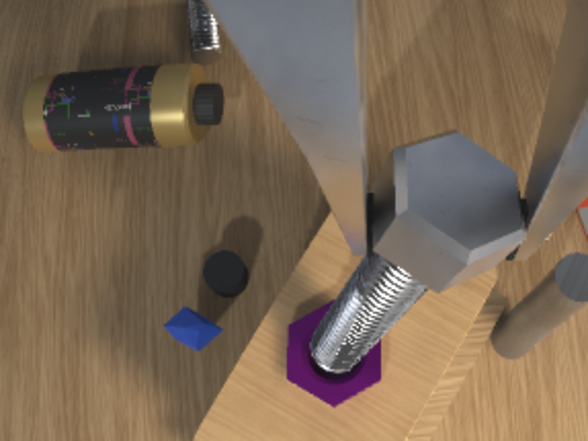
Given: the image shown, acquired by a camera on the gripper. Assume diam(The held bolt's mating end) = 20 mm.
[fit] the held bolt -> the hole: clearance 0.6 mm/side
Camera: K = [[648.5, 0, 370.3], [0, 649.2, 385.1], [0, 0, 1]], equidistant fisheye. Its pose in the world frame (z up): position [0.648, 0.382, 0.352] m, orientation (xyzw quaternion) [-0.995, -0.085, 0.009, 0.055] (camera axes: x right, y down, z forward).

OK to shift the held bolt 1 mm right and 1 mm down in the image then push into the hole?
Not yet. That move goes the wrong way. Tilt the held bolt's top 17.8° left and 8.9° down in the image, pivoting on its bottom. Move the held bolt 1 mm left and 1 mm down in the image. Then guide it straight in.

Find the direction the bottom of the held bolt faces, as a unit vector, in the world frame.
[-0.28, -0.20, -0.94]

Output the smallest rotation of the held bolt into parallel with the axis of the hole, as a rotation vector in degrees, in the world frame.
[12, -16, 0]

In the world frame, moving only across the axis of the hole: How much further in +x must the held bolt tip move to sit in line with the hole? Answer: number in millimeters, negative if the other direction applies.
-1

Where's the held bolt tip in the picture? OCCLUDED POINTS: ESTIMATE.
[335, 348]

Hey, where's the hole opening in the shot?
[334, 352]

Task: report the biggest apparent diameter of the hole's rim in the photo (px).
55 px

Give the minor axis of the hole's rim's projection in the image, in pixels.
54 px

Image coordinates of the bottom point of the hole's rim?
[333, 379]

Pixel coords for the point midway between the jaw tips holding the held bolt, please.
[440, 251]

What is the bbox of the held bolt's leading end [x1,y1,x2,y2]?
[311, 325, 358, 371]

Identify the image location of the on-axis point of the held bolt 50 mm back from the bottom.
[376, 296]

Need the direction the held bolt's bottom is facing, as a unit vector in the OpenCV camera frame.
[-0.30, 0.26, 0.92]

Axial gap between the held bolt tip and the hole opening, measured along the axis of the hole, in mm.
Unclear from nearly end-on: probably 0 to 16 mm. A side view would settle it.

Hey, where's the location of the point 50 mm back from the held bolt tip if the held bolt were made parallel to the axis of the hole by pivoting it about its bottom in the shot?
[324, 319]

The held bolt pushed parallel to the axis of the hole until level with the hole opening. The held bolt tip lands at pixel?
[336, 350]
